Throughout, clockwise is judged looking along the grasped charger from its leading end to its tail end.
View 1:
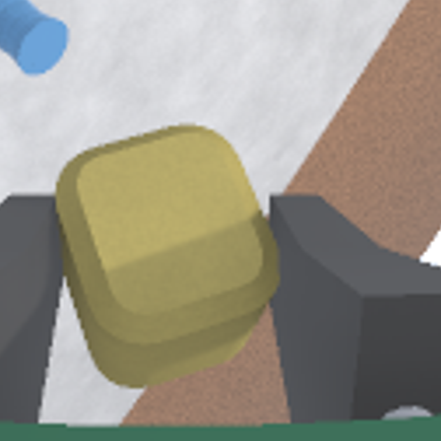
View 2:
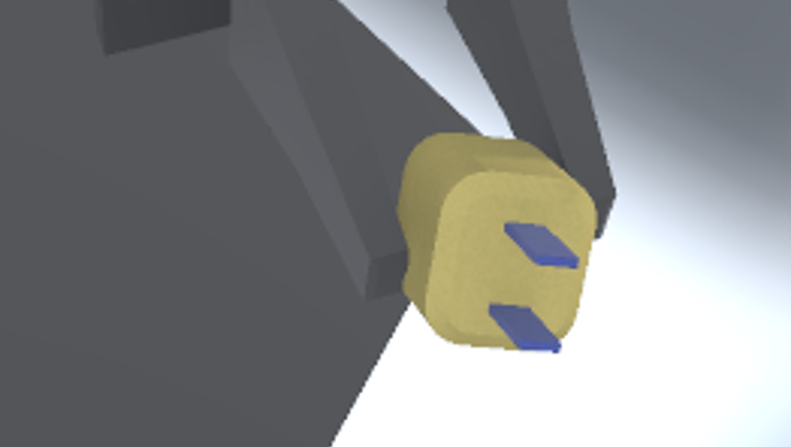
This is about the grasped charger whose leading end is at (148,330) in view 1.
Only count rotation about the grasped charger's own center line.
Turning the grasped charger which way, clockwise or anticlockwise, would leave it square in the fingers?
anticlockwise
